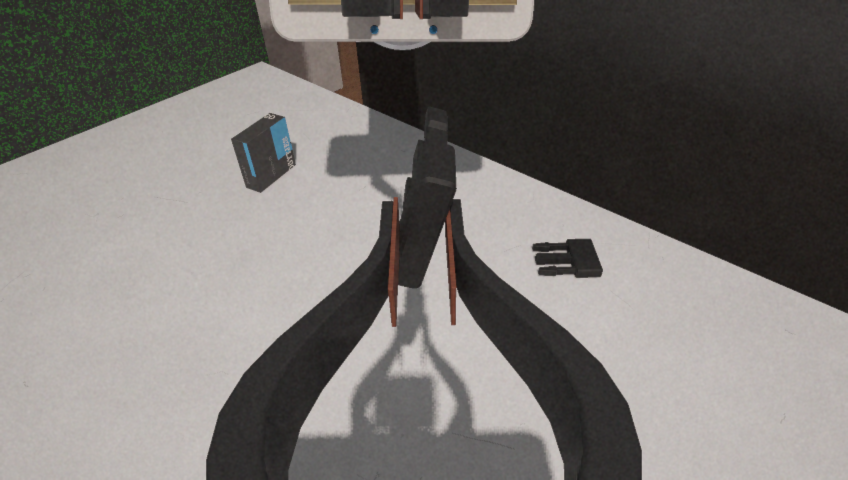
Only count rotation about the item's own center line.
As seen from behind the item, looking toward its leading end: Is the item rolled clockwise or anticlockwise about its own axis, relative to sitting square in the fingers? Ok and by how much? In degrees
clockwise, 17°
